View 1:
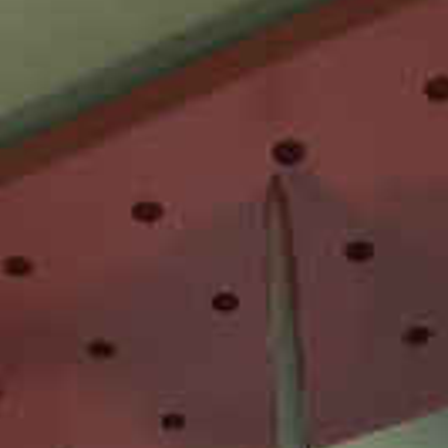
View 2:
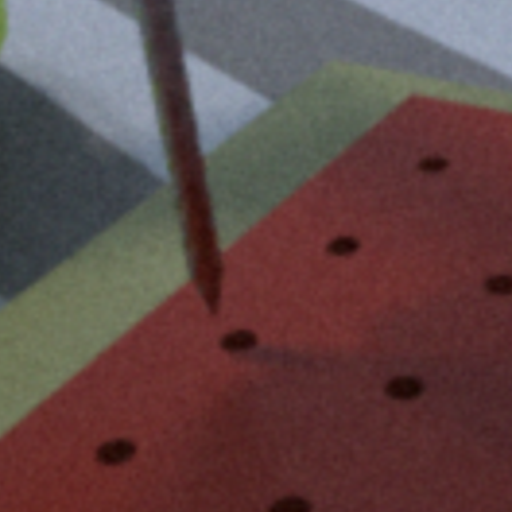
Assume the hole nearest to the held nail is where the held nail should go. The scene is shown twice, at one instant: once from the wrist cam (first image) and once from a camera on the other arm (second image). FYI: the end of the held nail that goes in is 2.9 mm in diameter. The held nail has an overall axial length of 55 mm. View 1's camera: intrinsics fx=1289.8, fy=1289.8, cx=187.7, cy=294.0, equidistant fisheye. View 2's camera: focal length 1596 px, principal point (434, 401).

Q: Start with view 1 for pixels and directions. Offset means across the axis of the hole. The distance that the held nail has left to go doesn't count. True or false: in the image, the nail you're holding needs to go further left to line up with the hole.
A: False
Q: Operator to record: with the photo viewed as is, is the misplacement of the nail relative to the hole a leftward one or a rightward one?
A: Leftward
